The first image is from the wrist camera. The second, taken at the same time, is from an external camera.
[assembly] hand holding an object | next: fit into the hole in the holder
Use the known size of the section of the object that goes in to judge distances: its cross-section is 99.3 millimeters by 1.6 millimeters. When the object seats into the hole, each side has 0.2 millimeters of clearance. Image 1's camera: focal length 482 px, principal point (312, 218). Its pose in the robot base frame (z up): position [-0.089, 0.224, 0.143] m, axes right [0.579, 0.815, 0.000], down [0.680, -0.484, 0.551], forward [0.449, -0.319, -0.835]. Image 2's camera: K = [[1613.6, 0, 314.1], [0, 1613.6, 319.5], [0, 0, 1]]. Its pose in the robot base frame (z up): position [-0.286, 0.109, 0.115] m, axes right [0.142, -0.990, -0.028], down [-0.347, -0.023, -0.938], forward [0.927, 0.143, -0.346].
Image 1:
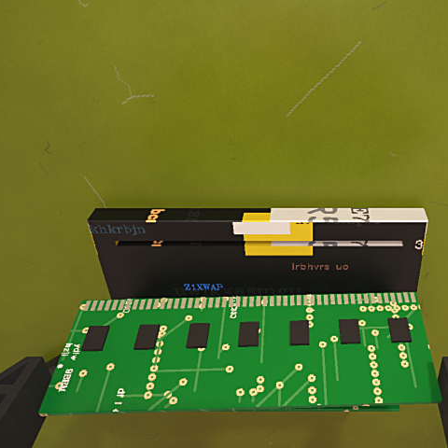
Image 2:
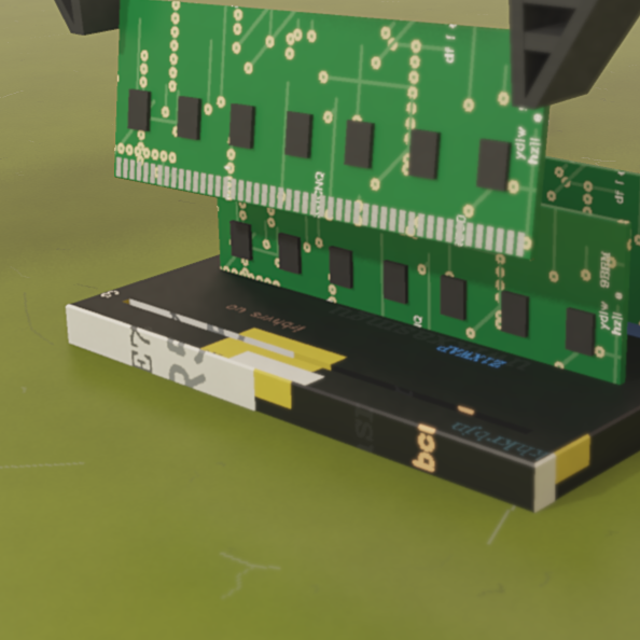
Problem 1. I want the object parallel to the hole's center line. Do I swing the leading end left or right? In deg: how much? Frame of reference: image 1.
right, 4°
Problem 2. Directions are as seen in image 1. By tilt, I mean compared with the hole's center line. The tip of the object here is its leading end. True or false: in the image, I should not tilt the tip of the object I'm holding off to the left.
True
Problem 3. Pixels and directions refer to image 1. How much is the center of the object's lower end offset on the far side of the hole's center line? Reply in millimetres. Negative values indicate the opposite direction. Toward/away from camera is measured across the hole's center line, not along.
0.1
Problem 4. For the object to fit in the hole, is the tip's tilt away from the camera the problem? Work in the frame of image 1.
No
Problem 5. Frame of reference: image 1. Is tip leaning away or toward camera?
toward
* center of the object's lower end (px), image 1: (251, 297)
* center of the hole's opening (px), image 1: (259, 243)
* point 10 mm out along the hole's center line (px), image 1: (256, 261)
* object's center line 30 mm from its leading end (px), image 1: (244, 391)
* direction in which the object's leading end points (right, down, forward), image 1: [-0.03, -0.68, 0.73]
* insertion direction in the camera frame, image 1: [0.00, -0.55, 0.83]
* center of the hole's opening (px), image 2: (305, 358)
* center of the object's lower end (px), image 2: (300, 213)
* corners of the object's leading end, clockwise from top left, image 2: (122, 179), (129, 178), (522, 256), (516, 257)
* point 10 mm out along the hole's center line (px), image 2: (303, 306)
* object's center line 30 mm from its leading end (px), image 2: (311, 39)
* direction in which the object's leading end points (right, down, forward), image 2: [-0.06, 0.98, 0.21]
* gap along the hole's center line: 27.2 mm
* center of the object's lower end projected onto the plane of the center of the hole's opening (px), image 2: (305, 358)
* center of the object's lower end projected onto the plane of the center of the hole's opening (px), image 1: (259, 243)
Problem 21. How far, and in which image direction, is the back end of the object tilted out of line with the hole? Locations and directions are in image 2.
5° to the right
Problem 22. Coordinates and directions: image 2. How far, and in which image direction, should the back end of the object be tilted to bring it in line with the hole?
5° to the left
